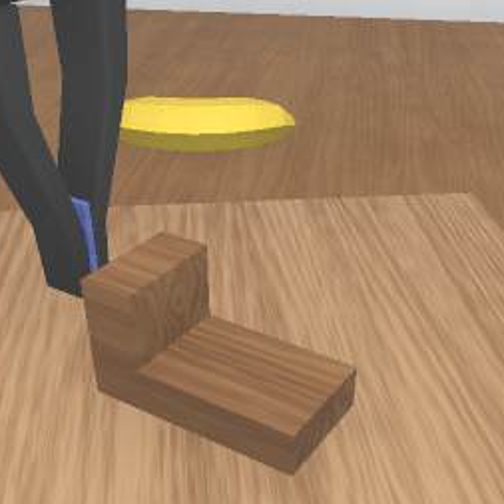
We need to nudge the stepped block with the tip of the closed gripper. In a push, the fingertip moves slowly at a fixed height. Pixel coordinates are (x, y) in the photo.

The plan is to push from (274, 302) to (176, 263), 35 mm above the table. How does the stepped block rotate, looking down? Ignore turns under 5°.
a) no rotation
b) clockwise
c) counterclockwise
c
